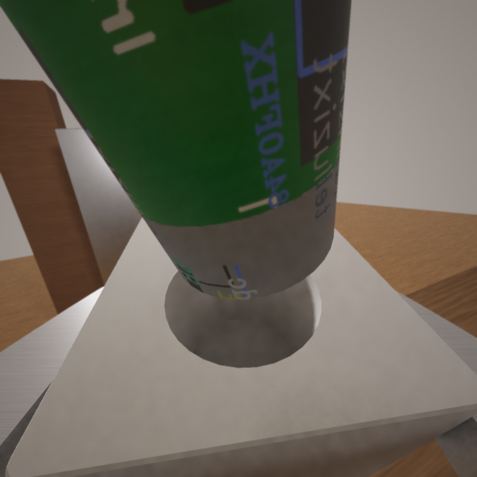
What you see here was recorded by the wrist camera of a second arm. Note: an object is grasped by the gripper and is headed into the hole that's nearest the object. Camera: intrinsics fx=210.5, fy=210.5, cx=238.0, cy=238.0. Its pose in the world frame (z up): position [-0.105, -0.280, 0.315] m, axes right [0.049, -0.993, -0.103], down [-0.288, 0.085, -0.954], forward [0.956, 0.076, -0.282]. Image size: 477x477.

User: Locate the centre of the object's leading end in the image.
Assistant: (249, 232)
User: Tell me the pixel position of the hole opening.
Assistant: (242, 287)
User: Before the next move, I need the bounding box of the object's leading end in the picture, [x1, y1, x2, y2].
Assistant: [176, 191, 333, 300]
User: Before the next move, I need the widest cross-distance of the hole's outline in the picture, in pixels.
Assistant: 157
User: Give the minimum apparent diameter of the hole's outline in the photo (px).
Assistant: 123
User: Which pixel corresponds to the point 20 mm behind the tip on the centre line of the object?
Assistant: (223, 134)
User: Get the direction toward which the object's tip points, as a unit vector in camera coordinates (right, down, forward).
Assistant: [0.24, 0.73, 0.65]
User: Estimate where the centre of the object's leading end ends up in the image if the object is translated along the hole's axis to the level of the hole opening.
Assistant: (248, 276)
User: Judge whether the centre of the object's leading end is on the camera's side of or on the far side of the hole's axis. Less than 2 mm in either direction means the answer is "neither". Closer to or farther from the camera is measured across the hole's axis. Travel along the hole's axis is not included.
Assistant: Far side
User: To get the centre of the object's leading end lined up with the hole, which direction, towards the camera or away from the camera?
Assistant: Towards
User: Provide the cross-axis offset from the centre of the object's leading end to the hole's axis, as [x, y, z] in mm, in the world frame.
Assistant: [-3.8, 1.4, -1.0]
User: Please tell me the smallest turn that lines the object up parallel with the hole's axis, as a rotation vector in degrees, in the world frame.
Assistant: [13, 8, 5]
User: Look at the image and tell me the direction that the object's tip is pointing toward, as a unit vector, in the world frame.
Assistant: [0.42, -0.12, -0.90]
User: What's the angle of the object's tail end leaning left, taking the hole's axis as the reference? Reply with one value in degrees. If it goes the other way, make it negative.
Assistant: 13
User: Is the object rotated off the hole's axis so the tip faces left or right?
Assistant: Right
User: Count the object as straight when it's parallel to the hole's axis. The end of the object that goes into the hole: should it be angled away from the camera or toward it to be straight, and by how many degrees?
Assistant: Toward the camera, 8°
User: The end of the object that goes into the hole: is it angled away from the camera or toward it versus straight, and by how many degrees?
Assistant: Away from the camera, 8°
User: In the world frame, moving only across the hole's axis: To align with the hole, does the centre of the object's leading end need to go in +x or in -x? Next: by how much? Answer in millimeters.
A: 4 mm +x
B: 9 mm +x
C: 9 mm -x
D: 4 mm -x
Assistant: D
